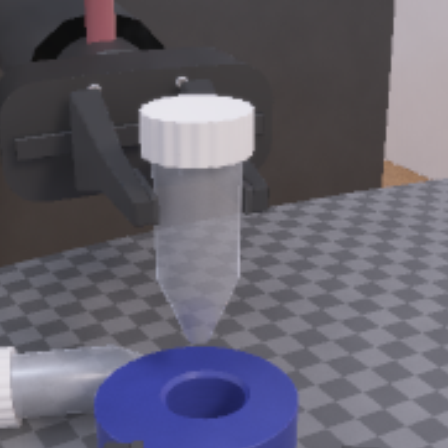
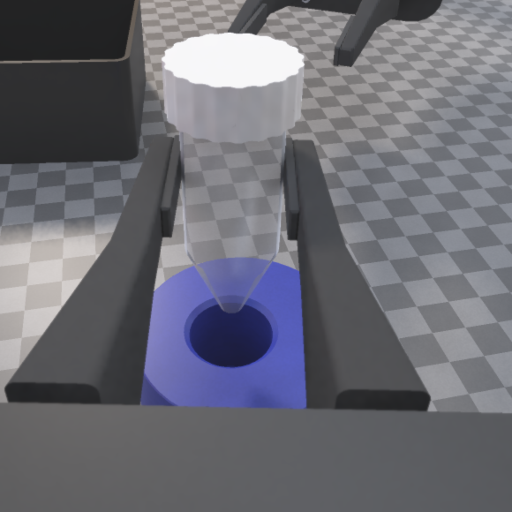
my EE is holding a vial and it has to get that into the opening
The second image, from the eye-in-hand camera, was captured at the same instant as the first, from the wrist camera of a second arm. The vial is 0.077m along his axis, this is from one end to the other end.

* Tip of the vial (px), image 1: (198, 339)
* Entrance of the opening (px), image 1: (205, 393)
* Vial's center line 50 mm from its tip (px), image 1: (197, 195)
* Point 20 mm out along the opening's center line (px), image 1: (203, 340)
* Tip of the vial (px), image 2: (231, 305)
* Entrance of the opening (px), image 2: (231, 329)
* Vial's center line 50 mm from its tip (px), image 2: (232, 159)
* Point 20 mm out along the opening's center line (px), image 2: (231, 283)
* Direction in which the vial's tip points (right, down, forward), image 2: [-0.02, 0.85, 0.53]
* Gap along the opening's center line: 17.3 mm
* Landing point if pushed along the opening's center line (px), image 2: (231, 344)
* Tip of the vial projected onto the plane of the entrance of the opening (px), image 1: (200, 384)
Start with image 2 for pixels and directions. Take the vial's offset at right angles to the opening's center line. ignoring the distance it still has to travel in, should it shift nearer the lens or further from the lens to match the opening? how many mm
further from the lens, 6.0 mm
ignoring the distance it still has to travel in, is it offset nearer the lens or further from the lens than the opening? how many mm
nearer the lens, 6.0 mm
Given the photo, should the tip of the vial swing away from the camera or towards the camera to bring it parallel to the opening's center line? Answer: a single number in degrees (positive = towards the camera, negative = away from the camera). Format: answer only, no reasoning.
-2
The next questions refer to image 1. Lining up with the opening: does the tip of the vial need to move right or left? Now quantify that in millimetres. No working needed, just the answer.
Right, 1.6 mm
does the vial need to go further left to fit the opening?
no
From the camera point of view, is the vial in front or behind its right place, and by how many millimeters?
Behind, 5.8 mm
